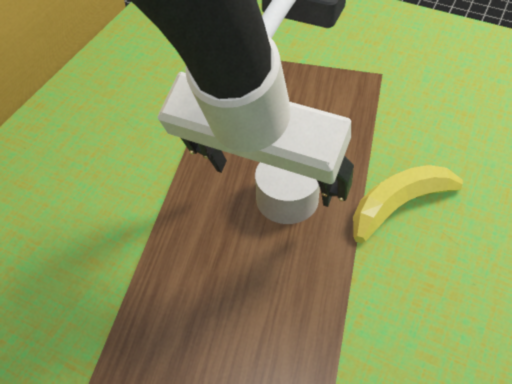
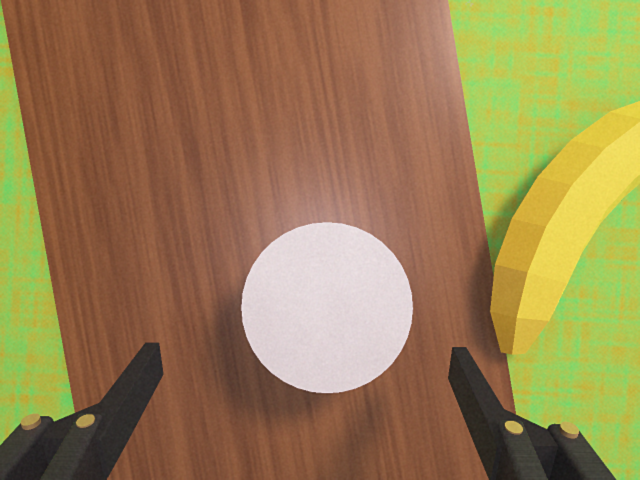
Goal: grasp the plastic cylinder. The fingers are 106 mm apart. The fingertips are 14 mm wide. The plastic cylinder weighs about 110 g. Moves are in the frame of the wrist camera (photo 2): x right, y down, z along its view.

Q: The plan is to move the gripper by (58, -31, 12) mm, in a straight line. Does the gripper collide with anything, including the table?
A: Yes.

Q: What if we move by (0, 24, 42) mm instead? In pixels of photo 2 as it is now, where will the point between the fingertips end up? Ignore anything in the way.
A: (308, 389)

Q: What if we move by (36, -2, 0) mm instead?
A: (403, 356)
